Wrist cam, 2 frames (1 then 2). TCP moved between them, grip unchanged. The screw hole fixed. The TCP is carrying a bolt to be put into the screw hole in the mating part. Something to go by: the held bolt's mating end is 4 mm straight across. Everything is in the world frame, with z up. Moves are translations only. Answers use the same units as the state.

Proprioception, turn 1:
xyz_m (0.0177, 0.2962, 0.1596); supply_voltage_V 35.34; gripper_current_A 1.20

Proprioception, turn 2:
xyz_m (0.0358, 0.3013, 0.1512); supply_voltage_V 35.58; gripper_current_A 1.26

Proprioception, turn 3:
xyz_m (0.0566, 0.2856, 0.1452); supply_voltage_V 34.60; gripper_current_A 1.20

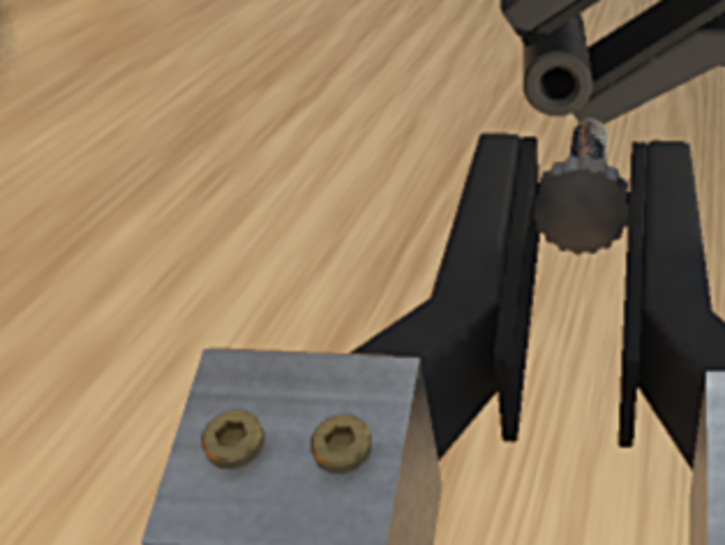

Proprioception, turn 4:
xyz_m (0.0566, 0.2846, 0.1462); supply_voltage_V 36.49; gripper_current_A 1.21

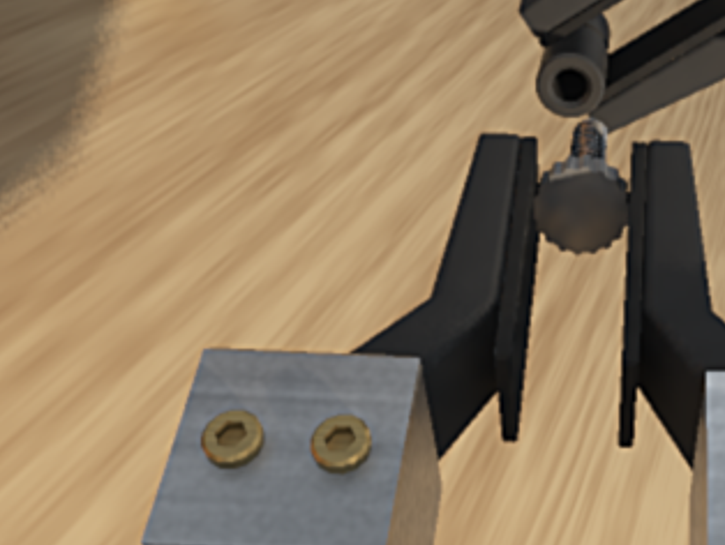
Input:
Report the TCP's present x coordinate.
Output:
0.0566 m
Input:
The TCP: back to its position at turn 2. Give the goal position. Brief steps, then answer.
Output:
Now at (0.0566, 0.2846, 0.1462)
Move by (-0.0208, 0.0167, 0.0050)
x: 0.0566 - 0.0208 = 0.0358
y: 0.2846 + 0.0167 = 0.3013
z: 0.1462 + 0.0050 = 0.1512
So: (0.0358, 0.3013, 0.1512)
